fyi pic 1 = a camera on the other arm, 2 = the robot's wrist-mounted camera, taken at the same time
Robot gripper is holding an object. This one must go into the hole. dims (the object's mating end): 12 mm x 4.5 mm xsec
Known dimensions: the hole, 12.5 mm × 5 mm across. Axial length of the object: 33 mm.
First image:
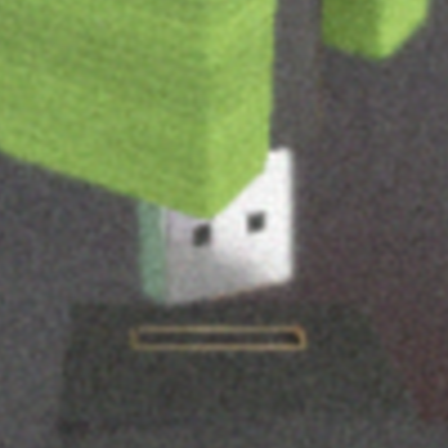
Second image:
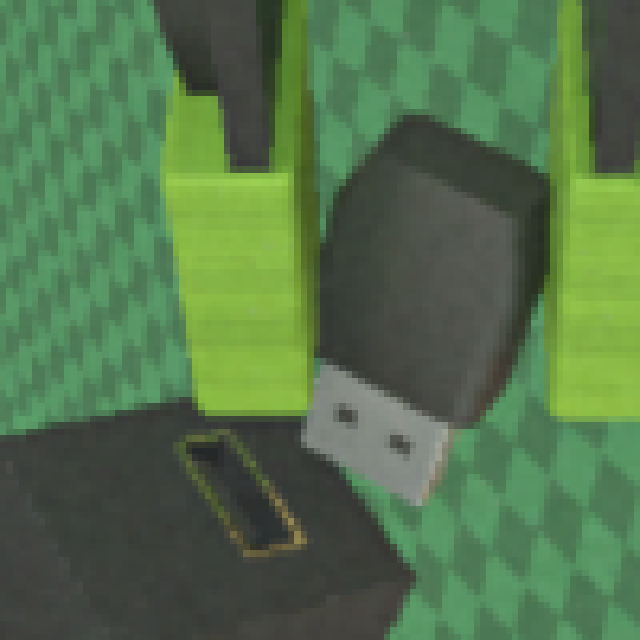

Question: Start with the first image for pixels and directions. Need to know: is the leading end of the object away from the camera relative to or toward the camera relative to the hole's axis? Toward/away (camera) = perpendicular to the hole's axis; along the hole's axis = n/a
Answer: away

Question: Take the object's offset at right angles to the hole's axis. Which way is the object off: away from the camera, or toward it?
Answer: away

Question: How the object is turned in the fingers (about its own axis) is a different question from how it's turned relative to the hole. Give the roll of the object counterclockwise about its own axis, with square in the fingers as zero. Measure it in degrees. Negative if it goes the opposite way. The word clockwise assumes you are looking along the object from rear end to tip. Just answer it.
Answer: -26

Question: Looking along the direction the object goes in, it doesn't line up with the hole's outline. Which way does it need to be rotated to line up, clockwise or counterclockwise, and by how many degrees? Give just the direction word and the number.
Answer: clockwise 30

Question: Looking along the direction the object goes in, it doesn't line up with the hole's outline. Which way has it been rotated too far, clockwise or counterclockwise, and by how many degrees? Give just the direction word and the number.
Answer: counterclockwise 30

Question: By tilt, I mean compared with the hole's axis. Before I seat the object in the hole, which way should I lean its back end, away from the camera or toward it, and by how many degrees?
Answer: Away from the camera, by 6 degrees.

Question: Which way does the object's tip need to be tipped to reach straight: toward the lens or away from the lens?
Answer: Toward the lens, by 6°.

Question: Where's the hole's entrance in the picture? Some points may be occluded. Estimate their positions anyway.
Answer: [217, 338]

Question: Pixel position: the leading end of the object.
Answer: [216, 286]

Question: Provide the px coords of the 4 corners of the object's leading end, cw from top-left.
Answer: [141, 294], [261, 265], [290, 279], [169, 309]

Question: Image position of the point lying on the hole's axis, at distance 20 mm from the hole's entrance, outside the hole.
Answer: [220, 71]

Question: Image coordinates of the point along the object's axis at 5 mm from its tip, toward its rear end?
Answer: [215, 229]

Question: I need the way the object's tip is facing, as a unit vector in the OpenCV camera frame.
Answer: [0.03, 0.90, 0.43]

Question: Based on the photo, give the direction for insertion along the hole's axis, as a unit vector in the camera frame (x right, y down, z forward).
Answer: [0.00, 0.94, 0.35]

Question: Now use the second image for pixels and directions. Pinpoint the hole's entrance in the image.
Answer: [239, 492]

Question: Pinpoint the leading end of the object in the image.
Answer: [370, 461]

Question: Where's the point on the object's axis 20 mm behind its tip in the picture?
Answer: [425, 289]

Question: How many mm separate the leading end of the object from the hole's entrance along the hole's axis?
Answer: 0.7 mm

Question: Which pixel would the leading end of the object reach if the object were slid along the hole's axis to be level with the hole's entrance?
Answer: [368, 467]

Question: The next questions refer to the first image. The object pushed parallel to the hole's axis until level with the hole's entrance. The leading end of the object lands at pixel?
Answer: [216, 294]

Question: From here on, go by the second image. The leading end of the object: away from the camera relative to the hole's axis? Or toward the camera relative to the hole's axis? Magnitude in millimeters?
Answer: 9.3 mm away

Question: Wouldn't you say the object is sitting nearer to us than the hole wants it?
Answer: No
